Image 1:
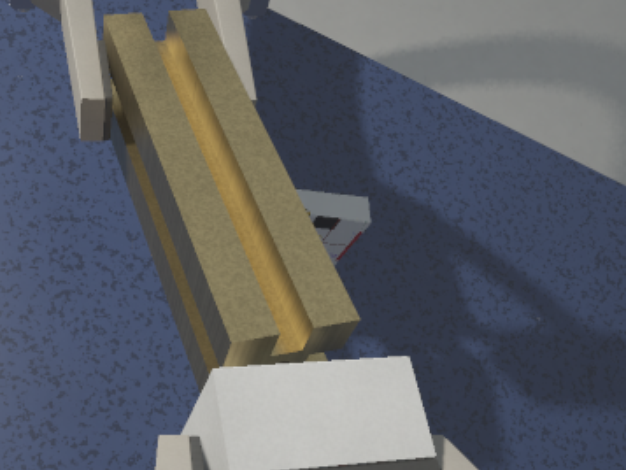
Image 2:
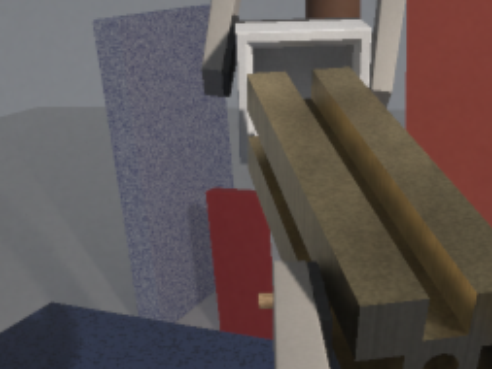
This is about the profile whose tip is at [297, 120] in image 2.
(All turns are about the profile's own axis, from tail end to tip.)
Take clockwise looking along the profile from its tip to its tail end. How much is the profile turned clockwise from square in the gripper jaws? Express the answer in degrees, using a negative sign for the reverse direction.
-1
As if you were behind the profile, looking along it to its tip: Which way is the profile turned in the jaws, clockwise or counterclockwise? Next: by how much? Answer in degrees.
Clockwise, 1 degree
